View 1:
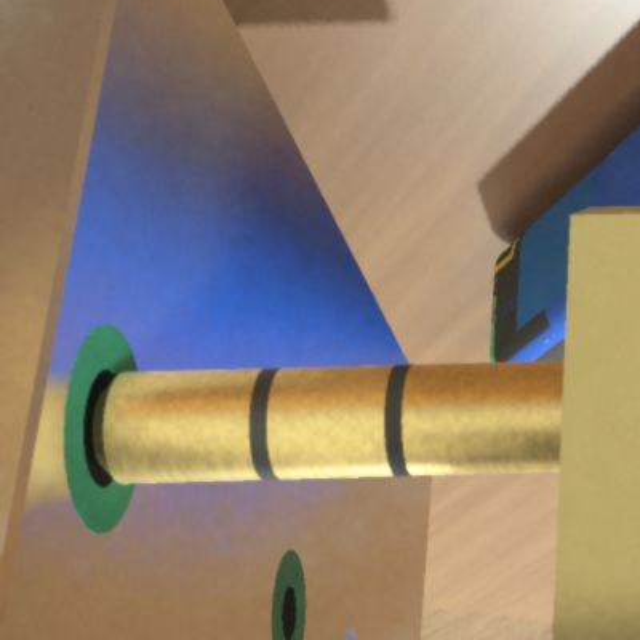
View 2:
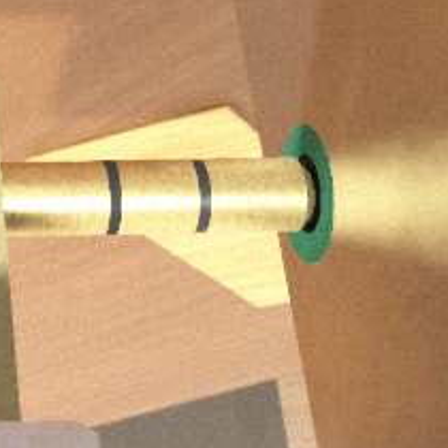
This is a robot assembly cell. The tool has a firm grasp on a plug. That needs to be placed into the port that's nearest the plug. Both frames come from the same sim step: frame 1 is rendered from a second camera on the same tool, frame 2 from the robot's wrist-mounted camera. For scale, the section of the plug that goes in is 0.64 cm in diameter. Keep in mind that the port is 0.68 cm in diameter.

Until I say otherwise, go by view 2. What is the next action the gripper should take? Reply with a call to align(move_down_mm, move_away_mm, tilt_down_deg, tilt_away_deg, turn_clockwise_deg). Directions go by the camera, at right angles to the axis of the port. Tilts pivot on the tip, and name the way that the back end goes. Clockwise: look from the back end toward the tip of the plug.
align(0.0, 0.0, 0, 0, 0)
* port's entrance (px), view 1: [105, 428]
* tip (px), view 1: [107, 428]
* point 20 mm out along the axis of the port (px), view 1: [454, 418]
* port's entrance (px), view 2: [306, 193]
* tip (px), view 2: [304, 193]
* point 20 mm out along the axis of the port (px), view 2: [74, 197]
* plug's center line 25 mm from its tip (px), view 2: [14, 199]
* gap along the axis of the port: 0.02 cm
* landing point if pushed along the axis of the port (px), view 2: [306, 193]
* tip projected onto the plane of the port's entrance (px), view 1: [104, 428]
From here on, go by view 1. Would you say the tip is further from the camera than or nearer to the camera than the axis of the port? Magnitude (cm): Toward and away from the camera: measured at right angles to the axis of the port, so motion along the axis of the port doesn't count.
0.00 cm
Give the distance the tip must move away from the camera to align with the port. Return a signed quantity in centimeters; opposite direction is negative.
0.00
